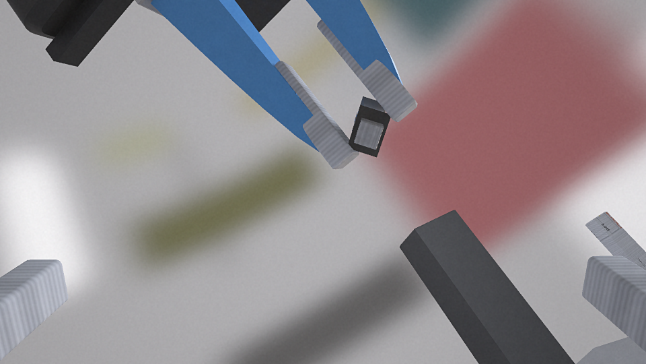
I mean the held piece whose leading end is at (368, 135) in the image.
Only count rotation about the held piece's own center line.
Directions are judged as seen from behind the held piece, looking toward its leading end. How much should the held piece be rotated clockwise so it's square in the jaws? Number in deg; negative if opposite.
-31.8
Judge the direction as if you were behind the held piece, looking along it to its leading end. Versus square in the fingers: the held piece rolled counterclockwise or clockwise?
Clockwise
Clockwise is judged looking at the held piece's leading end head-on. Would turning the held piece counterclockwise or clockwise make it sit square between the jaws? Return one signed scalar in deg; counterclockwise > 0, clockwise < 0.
-31.8
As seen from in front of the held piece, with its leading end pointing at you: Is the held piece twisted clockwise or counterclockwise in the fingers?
Counterclockwise
